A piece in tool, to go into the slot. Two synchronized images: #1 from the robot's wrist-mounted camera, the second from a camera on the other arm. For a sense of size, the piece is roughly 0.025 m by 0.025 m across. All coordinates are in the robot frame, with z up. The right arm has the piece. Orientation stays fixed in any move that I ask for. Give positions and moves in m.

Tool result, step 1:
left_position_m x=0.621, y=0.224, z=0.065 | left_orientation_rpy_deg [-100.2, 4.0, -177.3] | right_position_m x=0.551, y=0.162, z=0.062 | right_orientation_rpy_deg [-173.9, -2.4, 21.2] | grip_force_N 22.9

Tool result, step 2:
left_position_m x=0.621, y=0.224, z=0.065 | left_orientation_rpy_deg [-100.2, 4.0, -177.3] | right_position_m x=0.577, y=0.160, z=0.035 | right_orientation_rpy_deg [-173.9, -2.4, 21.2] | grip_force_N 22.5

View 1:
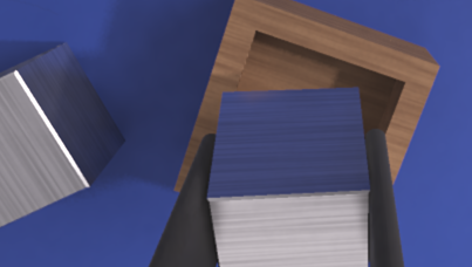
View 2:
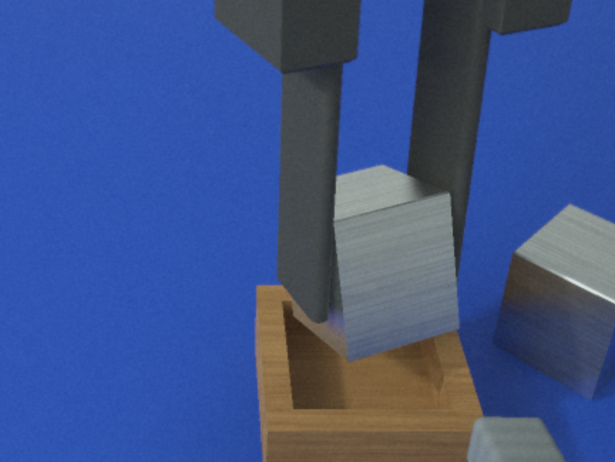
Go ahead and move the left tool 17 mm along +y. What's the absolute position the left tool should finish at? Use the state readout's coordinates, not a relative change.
x=0.621, y=0.241, z=0.065
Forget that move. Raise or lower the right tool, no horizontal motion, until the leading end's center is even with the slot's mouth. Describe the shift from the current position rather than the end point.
x=0.000, y=0.000, z=-0.007
